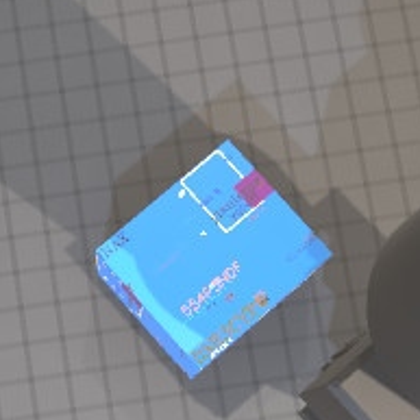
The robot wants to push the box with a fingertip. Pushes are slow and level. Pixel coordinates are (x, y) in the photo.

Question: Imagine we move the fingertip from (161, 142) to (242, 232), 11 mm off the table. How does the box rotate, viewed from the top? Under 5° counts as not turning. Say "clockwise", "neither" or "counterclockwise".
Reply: clockwise
